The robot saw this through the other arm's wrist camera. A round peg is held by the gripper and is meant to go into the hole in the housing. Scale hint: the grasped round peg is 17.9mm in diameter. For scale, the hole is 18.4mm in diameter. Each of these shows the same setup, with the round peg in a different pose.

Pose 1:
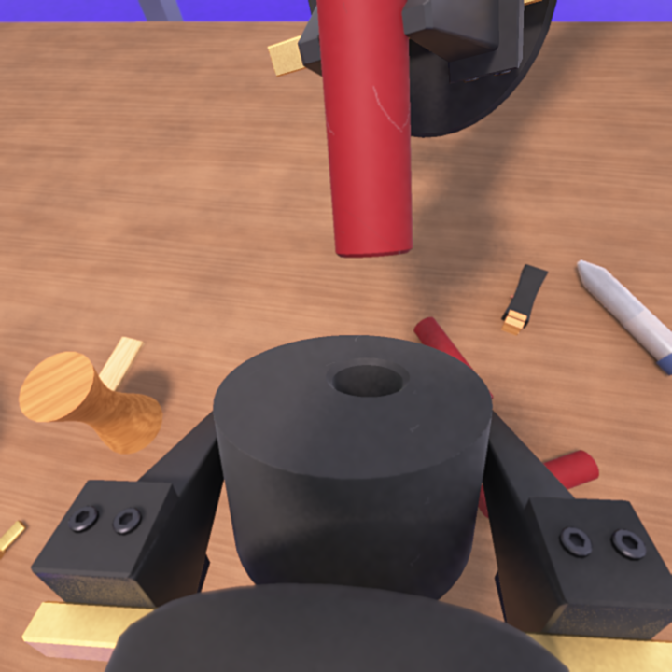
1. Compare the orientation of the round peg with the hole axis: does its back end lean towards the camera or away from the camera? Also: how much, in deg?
Away, 6 deg

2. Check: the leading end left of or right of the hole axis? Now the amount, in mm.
Right, 1.2 mm
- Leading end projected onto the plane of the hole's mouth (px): [372, 371]
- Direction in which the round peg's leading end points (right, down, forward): [0.07, 0.96, 0.28]

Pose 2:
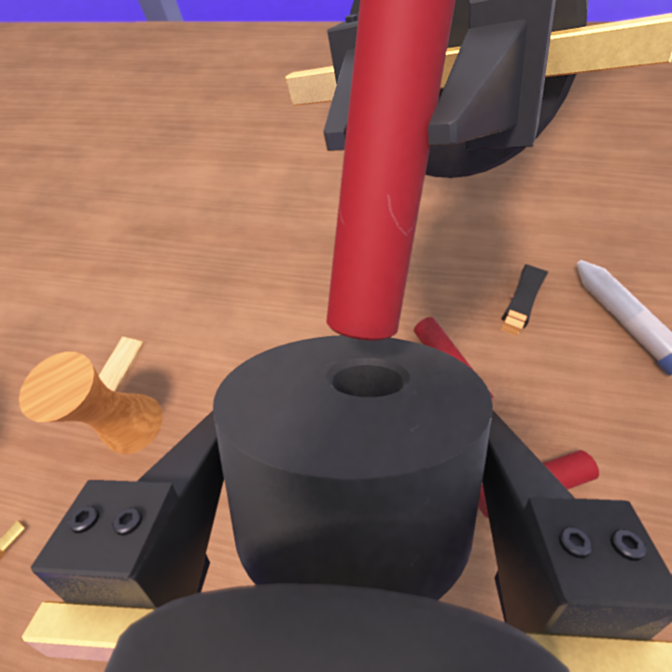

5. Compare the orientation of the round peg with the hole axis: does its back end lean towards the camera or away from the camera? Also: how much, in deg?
Away, 2 deg

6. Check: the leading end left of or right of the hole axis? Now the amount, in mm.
Left, 1.6 mm
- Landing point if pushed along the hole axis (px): [361, 372]
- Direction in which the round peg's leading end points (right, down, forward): [-0.11, 0.93, 0.35]

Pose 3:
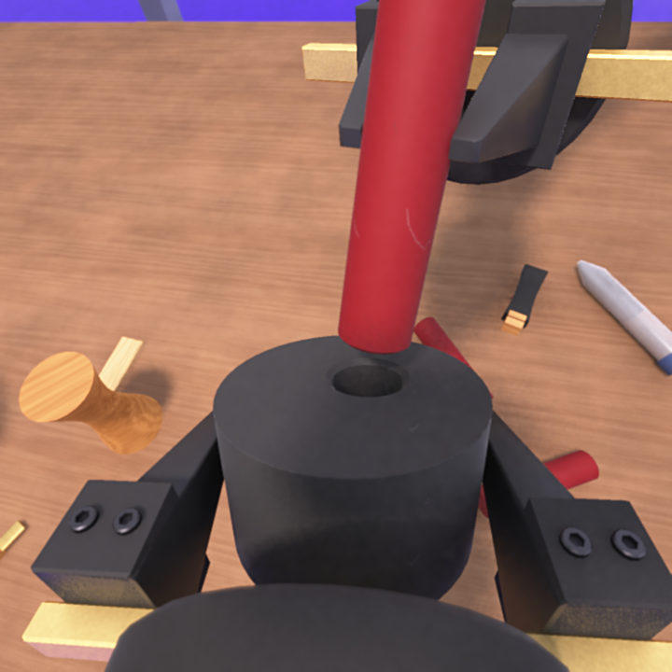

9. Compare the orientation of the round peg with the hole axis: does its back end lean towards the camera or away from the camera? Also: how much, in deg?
Towards, 3 deg

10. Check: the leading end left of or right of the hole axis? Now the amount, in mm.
Right, 1.4 mm
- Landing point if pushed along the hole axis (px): [373, 377]
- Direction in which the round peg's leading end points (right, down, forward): [-0.11, 0.89, 0.43]

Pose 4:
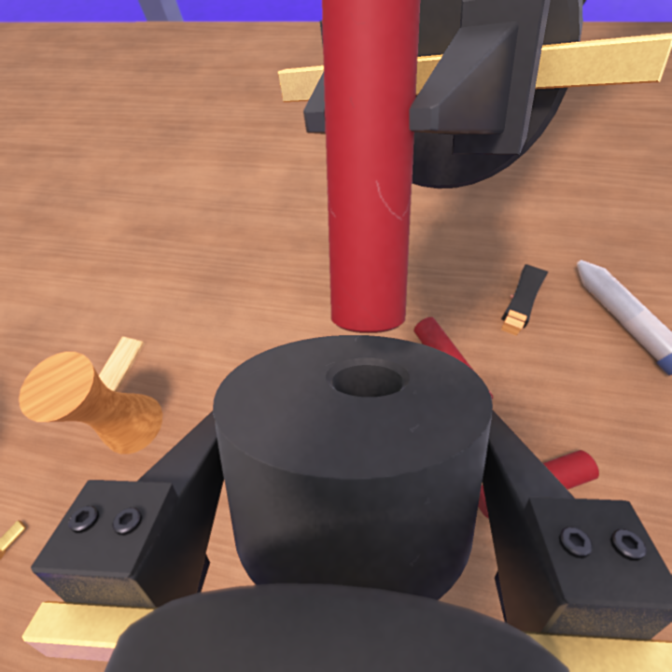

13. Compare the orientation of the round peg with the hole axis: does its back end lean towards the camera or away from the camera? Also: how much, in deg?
0 deg

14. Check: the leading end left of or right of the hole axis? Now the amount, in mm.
0.0 mm
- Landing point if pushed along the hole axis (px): [367, 375]
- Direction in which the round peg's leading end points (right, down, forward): [0.02, 0.93, 0.38]
